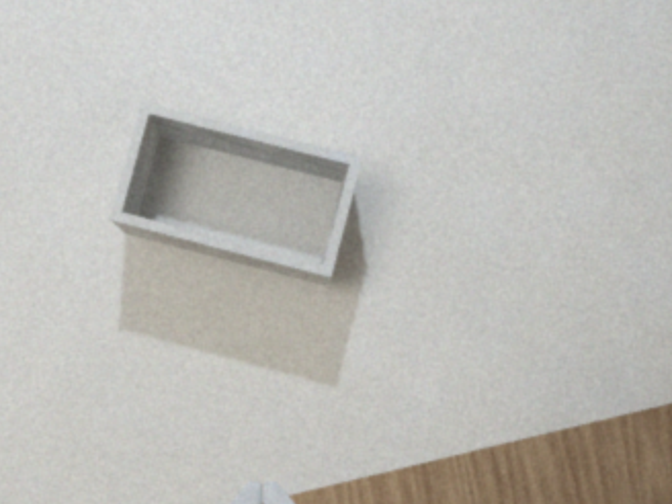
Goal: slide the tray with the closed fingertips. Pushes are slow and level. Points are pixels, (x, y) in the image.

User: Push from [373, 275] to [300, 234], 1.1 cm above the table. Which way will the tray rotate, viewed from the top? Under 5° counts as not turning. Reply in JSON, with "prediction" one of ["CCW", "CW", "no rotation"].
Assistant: {"prediction": "no rotation"}
